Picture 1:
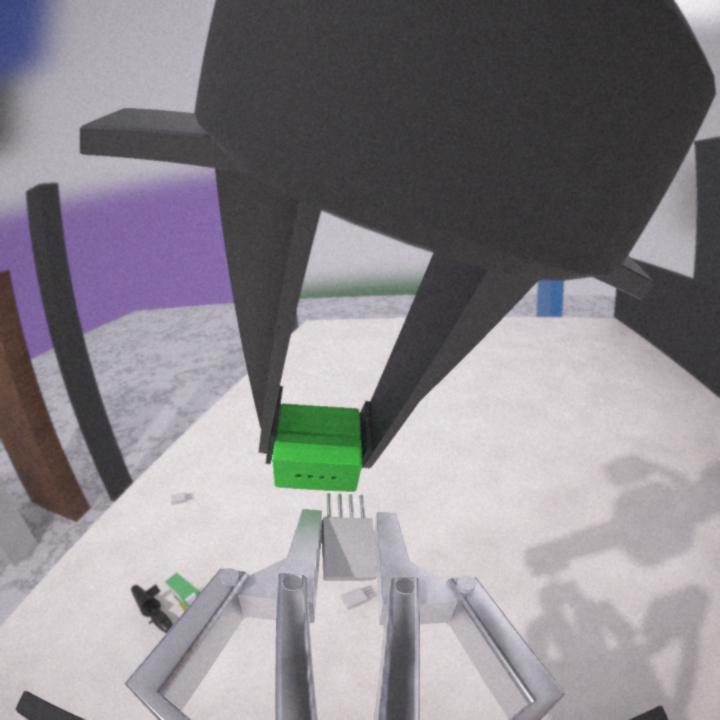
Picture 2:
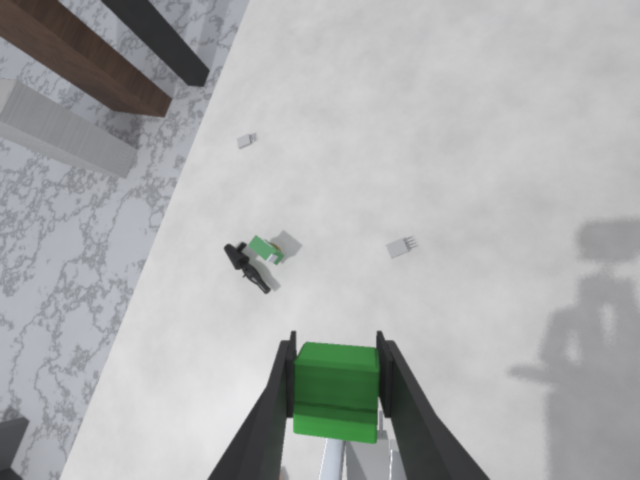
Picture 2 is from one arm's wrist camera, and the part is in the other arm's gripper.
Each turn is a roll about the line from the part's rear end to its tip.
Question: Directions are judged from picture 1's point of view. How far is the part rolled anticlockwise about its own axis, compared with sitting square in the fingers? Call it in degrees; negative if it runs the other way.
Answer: -11.0
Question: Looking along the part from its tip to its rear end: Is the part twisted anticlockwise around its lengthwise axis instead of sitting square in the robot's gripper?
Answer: yes
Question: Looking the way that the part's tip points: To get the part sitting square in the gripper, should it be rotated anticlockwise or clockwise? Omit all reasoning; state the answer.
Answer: anticlockwise
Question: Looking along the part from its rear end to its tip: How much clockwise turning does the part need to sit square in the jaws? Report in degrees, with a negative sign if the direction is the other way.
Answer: -11.0
